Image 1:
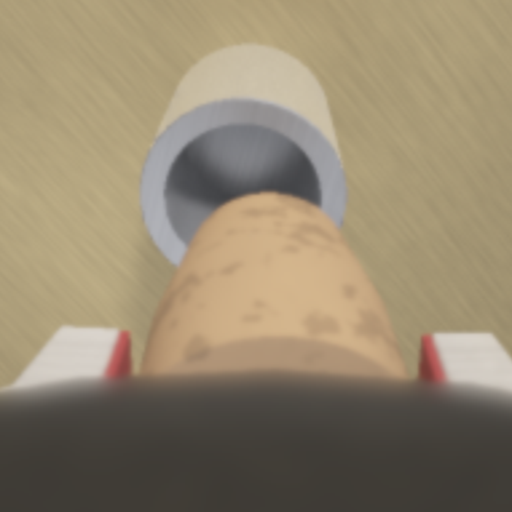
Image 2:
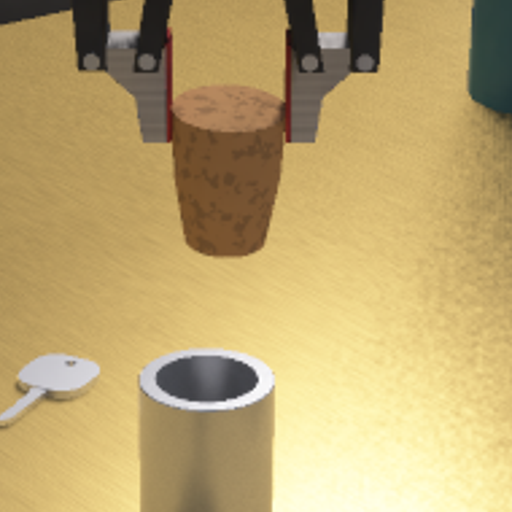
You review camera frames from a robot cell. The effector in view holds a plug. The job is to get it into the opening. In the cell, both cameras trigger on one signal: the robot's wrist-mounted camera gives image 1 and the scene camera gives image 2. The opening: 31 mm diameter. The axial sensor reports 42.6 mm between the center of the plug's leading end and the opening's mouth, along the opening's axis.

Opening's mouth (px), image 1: x=242, y=198
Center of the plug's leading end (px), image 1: x=268, y=265
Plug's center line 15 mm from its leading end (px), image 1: x=270, y=322
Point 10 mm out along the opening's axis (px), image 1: x=240, y=218
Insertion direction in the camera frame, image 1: [-0.01, -0.31, 0.95]
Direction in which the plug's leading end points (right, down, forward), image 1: [-0.03, -0.38, 0.92]
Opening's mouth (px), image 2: x=206, y=378
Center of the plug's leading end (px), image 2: x=225, y=238
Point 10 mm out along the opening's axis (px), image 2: x=207, y=348
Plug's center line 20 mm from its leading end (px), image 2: x=227, y=176
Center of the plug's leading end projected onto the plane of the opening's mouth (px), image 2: x=224, y=369
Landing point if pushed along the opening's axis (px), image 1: x=269, y=169
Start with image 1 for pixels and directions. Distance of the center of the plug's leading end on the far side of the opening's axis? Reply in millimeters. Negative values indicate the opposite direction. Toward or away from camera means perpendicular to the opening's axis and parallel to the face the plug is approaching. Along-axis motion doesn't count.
-6
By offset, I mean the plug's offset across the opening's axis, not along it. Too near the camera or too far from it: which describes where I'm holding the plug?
Too near the camera.
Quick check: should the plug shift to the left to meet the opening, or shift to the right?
It should shift to the left.
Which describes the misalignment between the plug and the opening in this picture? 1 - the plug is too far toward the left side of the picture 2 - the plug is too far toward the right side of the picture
2
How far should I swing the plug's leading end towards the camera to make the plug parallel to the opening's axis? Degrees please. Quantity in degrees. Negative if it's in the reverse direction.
-4.3
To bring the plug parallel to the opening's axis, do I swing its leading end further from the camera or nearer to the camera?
Further
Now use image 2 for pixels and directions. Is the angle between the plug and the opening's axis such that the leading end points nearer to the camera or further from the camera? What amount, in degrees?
4.4° further
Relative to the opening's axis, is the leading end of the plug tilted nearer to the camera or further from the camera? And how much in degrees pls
4.4° further
